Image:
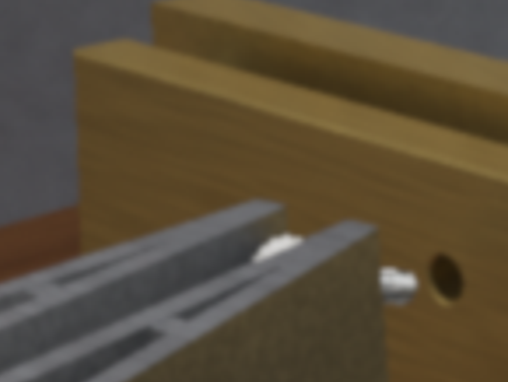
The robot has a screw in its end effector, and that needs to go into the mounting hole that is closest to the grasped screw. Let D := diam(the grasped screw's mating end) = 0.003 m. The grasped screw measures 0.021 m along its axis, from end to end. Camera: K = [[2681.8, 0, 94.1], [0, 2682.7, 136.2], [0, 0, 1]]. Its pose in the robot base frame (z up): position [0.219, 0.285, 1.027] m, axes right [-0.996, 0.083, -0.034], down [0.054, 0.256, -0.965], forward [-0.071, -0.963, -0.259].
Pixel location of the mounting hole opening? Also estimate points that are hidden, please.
x=445, y=279
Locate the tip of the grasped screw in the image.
x=402, y=287
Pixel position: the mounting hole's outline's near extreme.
x=460, y=275
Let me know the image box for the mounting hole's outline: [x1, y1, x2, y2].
[429, 256, 461, 302]
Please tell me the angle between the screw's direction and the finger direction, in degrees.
25°
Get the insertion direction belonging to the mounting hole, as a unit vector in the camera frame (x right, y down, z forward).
[0.82, -0.18, 0.55]
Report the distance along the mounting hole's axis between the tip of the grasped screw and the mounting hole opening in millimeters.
5.1 mm
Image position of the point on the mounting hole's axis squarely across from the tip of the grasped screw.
x=402, y=291
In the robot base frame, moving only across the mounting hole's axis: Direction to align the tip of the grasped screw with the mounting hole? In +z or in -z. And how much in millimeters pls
-z, 0.3 mm
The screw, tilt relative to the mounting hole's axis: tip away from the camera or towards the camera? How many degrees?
Can't tell exactly from this view: somewhere between 0° and 33° away. I'd look again from closer, or from another side.
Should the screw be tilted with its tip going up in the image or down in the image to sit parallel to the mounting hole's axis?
up
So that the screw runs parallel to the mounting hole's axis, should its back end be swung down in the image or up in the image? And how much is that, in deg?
down, 9°
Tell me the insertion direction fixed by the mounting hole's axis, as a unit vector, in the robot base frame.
[-0.86, -0.51, 0.00]
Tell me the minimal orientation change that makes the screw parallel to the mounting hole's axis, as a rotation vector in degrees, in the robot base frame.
[-9, 16, -19]
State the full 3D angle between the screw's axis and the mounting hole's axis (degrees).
27°
